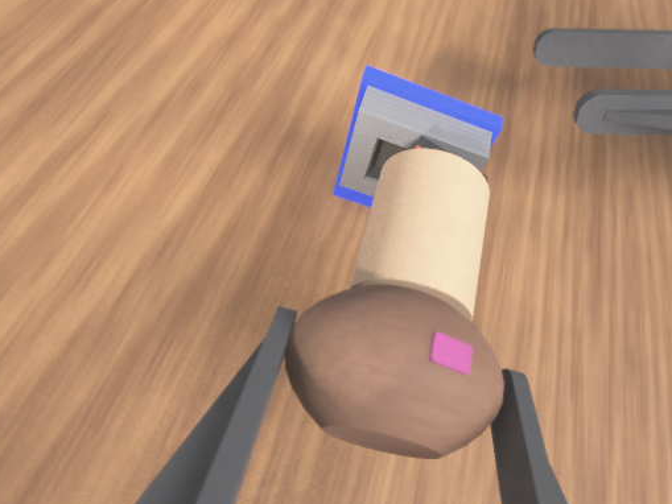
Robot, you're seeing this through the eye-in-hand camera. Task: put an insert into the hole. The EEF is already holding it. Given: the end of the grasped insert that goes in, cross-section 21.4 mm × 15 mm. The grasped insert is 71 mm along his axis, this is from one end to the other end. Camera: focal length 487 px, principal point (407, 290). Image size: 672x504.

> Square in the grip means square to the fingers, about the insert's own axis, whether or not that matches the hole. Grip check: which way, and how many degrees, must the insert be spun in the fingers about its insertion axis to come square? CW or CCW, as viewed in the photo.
CCW 16°
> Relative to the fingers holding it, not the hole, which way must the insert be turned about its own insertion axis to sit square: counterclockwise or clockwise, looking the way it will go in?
Counterclockwise
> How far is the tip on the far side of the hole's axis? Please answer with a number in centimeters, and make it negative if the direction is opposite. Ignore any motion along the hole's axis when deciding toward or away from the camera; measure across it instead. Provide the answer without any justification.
-1.18
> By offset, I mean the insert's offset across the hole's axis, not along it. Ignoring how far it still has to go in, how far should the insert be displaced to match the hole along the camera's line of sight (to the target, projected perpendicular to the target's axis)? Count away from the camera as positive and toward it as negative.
+11.8 mm
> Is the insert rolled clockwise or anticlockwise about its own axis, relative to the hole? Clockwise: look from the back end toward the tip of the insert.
Clockwise
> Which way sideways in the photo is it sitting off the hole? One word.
right
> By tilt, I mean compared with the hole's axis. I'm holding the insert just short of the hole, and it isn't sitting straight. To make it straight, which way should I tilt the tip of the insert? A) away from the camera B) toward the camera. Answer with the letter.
A
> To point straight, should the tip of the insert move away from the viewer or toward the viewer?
away
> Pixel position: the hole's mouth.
(408, 172)
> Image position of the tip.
(438, 169)
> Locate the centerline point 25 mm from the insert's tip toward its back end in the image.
(422, 249)
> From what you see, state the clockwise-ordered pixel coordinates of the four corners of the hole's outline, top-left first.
(379, 140), (454, 167), (435, 201), (366, 177)
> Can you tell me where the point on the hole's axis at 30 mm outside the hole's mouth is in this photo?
(388, 256)
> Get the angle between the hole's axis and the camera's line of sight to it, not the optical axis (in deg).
46
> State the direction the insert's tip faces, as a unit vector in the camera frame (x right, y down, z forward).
[0.18, -0.87, 0.45]
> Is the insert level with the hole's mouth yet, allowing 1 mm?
No
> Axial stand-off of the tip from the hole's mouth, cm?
0.80 cm
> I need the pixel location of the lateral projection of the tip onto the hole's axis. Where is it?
(403, 193)
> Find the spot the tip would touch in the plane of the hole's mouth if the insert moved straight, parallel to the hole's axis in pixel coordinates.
(442, 148)
